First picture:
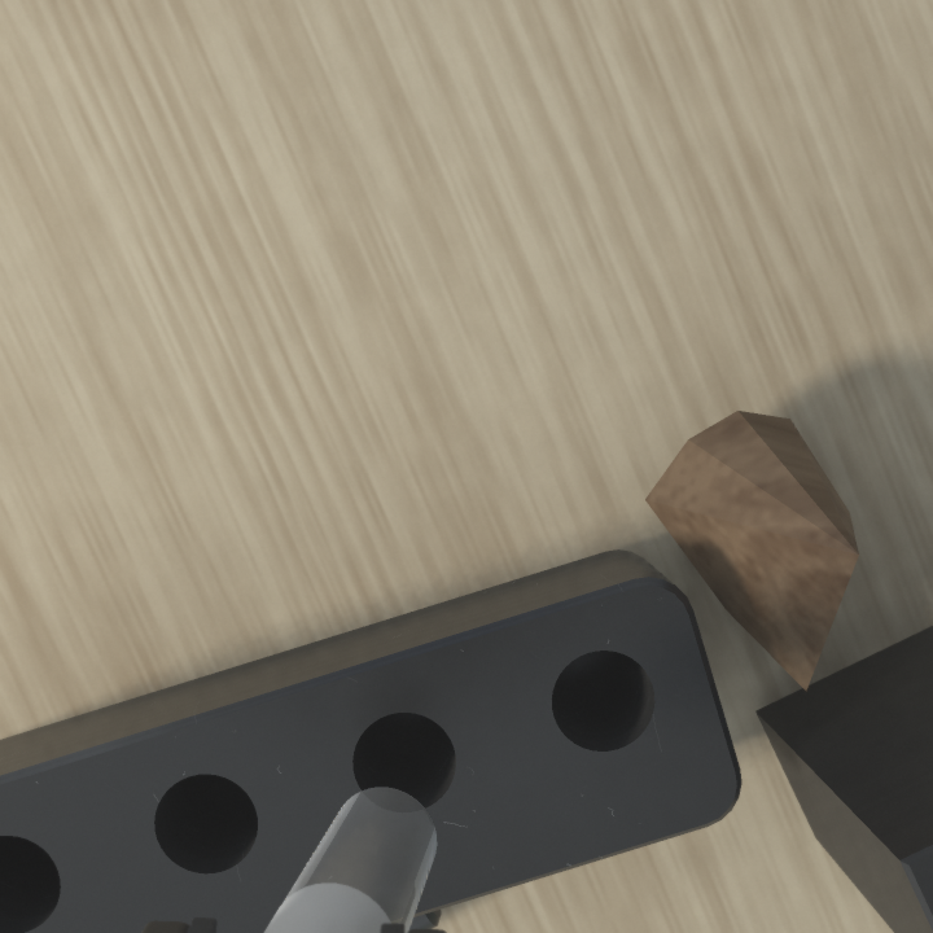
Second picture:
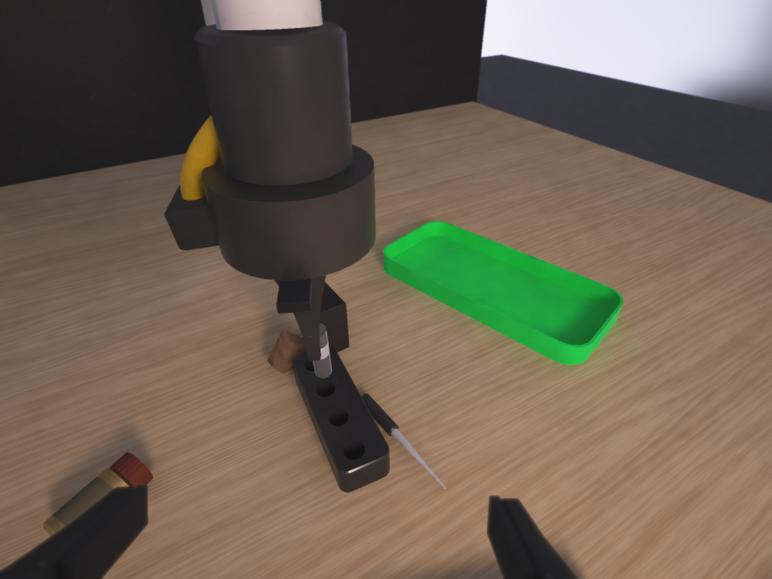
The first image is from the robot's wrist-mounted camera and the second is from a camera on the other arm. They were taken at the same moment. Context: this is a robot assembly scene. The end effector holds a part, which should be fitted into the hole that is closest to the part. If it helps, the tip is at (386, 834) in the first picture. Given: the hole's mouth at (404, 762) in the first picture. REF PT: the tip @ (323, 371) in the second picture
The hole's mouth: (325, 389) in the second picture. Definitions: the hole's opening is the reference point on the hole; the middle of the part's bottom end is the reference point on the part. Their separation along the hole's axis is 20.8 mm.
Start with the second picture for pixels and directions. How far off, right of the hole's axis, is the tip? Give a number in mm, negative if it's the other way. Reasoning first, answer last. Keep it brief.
Tip at (323, 371), hole at (325, 389)
Gap along the axis ≈ 20.8 mm
Pushed straight in, it lands at (326, 390)
Its miss has a component of 0.6 px right
Scale that way ≈ 1.35 px/mm
Offset = 0.6 / 1.35 = 0.4 mm
Answer: +0.4
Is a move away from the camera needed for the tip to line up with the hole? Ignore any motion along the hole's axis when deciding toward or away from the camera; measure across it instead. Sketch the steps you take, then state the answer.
The second picture: tip at (323, 371), hole at (325, 389)
The first picture: tip at (386, 834), hole at (404, 762)
Let g be the gap along the axis, d the offset away from the second picture's camera, and s the offset to the right in the second picture
s ≈ 0.4 mm
In the second picture it looks 12.6 mm out along the axis: 0.66 g + 0.75 d = 12.6
In the first picture it looks -1.4 mm across the axis (right is positive): 0.99 d + 0.14 s = -1.4
Solving: g = 20.8 mm, d = -1.5 mm
Answer: Yes
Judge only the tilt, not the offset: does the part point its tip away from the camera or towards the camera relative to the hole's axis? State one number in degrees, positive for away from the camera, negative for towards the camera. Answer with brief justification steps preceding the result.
Tip at (323, 371)
10 mm back along its center line: (322, 363)
If it were straight, that would be at (322, 361)
The difference has a component of 1.6 px towards the camera
At about 1.02 px/mm, that's 1.6 / 1.02 = 1.6 mm
Its tail end leans asin(1.6 / 10) = 9° that way, so its tip points away from the camera
Answer: +9
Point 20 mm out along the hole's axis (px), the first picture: (399, 827)
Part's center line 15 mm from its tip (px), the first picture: (355, 899)
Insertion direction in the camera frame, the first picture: [-0.02, -0.08, 1.00]
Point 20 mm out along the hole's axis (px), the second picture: (322, 371)
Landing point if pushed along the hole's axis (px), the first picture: (393, 766)
